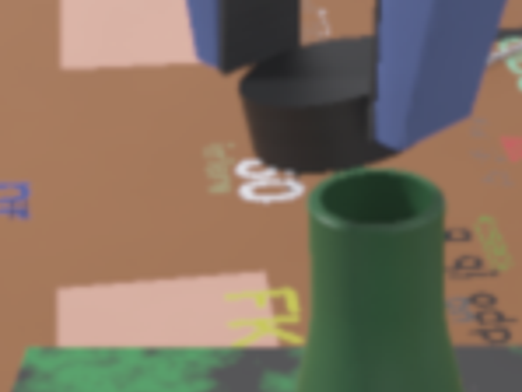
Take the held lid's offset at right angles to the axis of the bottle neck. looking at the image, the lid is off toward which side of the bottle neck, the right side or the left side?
the left side
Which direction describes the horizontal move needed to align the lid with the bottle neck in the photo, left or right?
Right
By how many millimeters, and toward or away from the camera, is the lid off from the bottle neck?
7 mm toward the camera.
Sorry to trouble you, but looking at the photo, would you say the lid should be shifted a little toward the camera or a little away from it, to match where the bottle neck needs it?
away
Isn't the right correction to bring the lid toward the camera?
No
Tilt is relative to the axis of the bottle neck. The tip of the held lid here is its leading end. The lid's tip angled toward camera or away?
toward
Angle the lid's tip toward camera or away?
away
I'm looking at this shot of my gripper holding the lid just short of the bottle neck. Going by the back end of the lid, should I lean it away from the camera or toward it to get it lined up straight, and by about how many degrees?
Toward the camera, 4°
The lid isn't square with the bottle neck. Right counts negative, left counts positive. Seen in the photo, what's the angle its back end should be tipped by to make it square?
-10°
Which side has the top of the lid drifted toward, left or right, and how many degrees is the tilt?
Left, 10°
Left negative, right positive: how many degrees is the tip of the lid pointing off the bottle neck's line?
10°
